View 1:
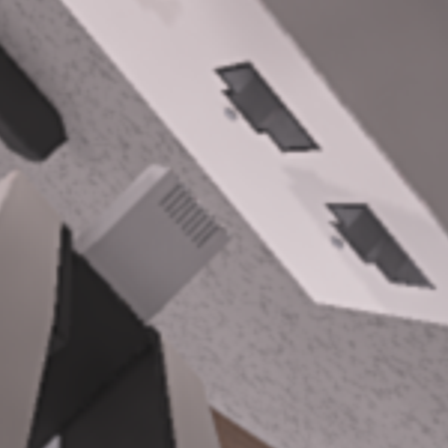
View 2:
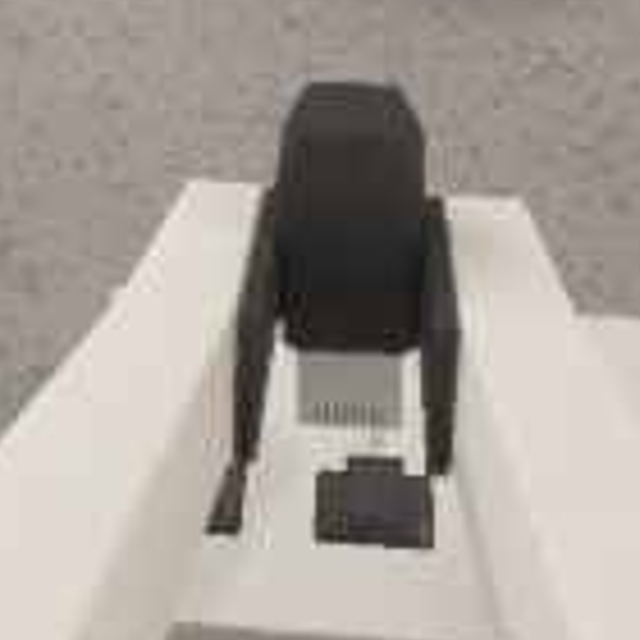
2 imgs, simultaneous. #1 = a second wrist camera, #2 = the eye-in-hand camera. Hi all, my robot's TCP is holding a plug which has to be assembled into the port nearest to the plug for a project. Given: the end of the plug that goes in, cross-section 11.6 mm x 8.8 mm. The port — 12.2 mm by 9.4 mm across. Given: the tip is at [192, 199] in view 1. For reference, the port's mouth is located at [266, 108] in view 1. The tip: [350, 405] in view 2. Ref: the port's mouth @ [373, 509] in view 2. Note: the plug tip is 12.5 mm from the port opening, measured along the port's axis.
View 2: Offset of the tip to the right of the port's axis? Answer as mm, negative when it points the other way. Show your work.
Tip at [350, 405], port at [373, 509]
Gap along the axis ≈ 12.5 mm
Pushed straight in, it lands at [347, 458]
Its miss has a component of 30.1 px left
Scale that way ≈ 8.4 px/mm
Offset = 30.1 / 8.4 = 3.6 mm
Answer: -3.6

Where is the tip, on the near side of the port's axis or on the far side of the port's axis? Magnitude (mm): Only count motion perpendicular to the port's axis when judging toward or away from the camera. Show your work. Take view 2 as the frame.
View 2: tip at [350, 405], port at [373, 509]
View 1: tip at [192, 199], port at [266, 108]
Let g be the gap along the axis, d the offset away from view 2's camera, and s the offset to the right in view 2
s ≈ -3.6 mm
In view 2 it looks 10.7 mm out along the axis: 0.44 g + 0.9 d + 0.02 s = 10.7
In view 1 it looks 14.2 mm out along the axis: 0.91 g + 0.39 d - 0.15 s = 14.2
Solving: g = 12.5 mm, d = 5.9 mm
Answer: 5.9 mm to the far side

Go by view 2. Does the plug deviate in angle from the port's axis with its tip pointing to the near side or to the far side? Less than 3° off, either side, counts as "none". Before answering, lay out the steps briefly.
Tip at [350, 405]
30 mm back along its center line: [350, 209]
If it were straight, that would be at [358, 245]
The difference has a component of 38.4 px to the far side
At about 8.02 px/mm, that's 38.4 / 8.02 = 4.8 mm
Its back end leans asin(4.8 / 30) = 9° that way, so its tip points to the near side
Answer: Near side

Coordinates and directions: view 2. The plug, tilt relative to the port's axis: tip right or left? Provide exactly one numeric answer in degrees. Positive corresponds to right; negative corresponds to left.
2
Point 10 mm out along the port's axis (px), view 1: [212, 164]
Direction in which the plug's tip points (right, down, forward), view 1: [0.72, -0.68, 0.11]
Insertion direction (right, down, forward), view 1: [0.71, -0.65, 0.27]
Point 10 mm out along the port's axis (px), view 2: [377, 467]
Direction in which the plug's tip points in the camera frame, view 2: [0.03, 0.84, 0.54]
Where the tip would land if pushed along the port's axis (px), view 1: [258, 132]

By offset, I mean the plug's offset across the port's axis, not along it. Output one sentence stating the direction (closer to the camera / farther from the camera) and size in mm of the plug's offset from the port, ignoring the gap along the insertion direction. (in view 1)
The plug is 6.8 mm farther from the camera.

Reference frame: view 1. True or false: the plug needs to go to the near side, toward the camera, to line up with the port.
True
